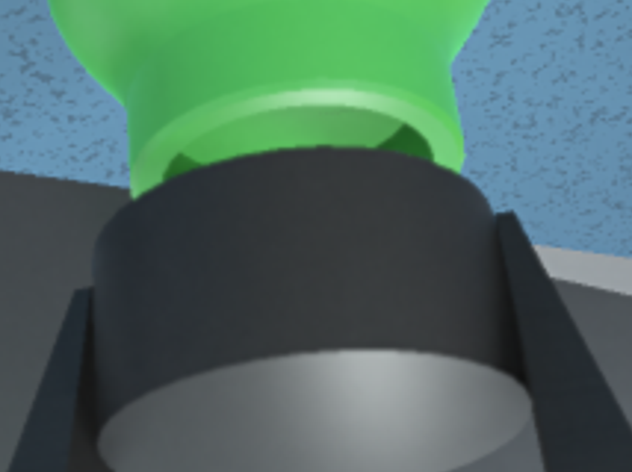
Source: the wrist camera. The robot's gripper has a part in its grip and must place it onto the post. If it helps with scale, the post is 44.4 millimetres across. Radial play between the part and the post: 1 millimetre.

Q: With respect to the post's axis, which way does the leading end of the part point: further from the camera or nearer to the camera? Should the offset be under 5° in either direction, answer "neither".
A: neither

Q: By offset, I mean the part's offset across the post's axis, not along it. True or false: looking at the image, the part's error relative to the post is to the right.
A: False

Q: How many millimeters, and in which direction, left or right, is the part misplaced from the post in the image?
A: 1.7 mm, left

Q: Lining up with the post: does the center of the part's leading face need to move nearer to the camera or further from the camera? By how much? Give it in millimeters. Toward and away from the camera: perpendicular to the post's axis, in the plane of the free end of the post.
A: Further, 3.2 mm

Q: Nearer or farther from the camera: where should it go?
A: farther

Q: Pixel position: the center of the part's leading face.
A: (291, 252)

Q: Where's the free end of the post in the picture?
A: (296, 182)

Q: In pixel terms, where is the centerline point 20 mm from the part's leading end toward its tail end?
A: (307, 399)

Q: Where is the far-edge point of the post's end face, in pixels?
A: (304, 254)

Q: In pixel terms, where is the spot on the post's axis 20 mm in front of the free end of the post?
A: (312, 318)

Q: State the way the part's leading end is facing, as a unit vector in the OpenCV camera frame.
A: [-0.05, -0.89, 0.45]

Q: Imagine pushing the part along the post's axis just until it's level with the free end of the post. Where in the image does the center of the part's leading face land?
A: (282, 172)
